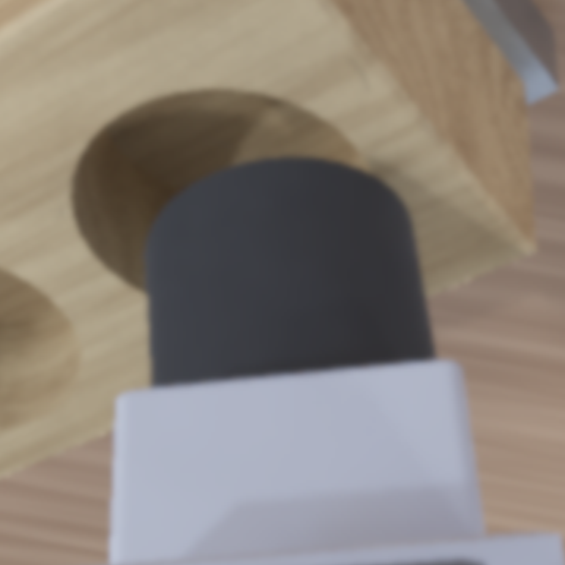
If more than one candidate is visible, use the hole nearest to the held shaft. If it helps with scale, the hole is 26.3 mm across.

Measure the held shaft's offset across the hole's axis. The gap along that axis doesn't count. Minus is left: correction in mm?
-5.0 mm
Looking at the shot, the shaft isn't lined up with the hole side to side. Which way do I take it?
Left
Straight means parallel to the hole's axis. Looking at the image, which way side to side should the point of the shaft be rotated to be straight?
Right
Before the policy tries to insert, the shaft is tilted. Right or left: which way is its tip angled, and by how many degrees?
Left, 8 degrees
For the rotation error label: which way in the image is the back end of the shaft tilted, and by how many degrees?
Right, 8°
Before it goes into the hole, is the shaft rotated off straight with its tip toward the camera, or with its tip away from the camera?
It's rotated with its tip toward the camera.
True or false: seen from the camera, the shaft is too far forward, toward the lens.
False
